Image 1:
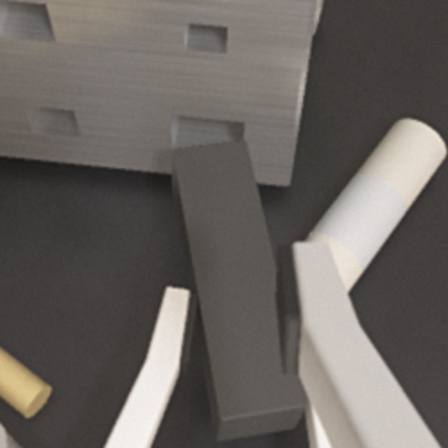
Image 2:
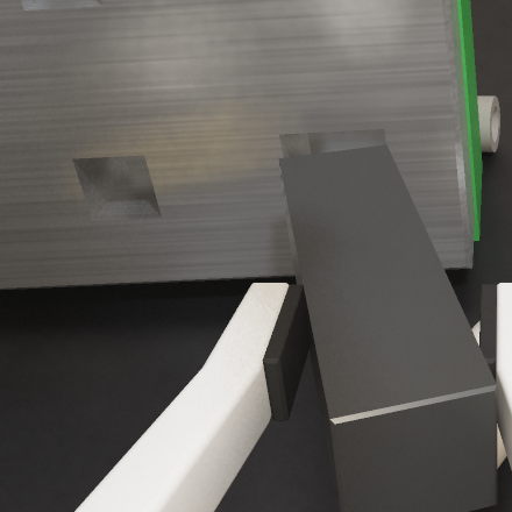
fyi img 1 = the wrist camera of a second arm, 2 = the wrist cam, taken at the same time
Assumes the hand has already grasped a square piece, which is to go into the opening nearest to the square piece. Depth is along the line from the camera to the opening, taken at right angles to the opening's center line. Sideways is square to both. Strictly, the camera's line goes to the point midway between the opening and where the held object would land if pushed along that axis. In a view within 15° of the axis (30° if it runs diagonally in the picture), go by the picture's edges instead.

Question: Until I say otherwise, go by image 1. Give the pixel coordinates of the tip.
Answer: (207, 162)
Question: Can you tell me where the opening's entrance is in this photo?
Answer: (207, 138)
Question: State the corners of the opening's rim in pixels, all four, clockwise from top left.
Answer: (169, 114), (244, 122), (242, 160), (173, 153)
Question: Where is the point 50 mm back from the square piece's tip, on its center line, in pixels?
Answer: (241, 328)
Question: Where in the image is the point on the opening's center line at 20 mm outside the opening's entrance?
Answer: (198, 198)
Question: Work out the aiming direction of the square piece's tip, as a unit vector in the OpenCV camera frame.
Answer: [-0.17, -0.83, 0.52]
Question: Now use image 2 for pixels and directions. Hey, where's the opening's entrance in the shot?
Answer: (339, 178)
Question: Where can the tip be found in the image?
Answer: (337, 197)
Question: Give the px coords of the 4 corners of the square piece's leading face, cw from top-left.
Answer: (281, 159), (384, 146), (390, 232), (292, 248)
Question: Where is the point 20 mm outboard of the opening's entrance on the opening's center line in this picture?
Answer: (321, 229)
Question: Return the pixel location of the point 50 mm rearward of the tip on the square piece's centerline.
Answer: (384, 350)
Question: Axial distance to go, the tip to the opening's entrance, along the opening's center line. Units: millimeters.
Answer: 8.3 mm
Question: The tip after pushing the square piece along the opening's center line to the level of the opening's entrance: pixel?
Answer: (344, 177)
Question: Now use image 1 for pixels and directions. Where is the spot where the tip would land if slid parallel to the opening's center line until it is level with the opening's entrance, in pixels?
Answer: (211, 138)
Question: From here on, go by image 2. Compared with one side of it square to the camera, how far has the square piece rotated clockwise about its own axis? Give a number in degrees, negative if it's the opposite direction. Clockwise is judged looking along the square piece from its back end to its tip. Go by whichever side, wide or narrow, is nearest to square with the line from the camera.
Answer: 10
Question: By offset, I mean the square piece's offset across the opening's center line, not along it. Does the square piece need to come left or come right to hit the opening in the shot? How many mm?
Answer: Left, 1.0 mm
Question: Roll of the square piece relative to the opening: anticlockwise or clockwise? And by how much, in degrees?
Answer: Clockwise, 3°
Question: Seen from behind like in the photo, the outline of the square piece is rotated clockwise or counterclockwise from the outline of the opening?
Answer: clockwise
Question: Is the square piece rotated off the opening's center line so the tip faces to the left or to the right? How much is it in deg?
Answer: Left, 16°
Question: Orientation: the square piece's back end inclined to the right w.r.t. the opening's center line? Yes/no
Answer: Yes
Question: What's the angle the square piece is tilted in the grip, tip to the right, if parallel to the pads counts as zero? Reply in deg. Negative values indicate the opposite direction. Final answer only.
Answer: -17
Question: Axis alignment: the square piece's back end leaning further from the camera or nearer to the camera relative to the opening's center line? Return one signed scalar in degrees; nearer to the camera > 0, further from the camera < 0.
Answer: 7
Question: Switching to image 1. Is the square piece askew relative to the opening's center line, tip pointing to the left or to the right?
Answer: Left
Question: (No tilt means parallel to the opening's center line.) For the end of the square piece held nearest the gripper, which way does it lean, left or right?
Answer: right
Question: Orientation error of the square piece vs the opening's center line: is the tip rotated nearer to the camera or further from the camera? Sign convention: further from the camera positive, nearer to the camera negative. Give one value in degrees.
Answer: 2
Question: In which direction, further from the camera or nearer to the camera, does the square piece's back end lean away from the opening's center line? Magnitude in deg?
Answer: Nearer, 2°
